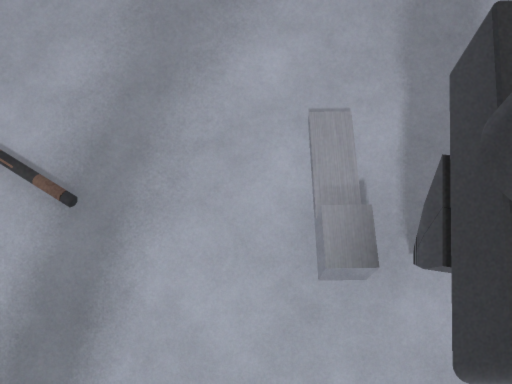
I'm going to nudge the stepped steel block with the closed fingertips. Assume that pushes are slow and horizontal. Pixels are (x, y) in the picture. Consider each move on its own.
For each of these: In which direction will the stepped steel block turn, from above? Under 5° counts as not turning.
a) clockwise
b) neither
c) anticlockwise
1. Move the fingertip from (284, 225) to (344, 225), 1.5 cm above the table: c
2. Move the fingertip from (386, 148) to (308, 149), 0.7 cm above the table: c
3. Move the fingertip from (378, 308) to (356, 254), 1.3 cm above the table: b
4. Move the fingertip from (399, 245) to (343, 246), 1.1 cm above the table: a
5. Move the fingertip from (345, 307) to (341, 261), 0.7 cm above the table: b
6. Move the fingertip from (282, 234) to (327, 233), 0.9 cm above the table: c
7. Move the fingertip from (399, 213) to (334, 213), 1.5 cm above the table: a
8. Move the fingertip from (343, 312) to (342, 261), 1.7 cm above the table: b
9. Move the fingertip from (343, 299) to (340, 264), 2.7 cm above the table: b
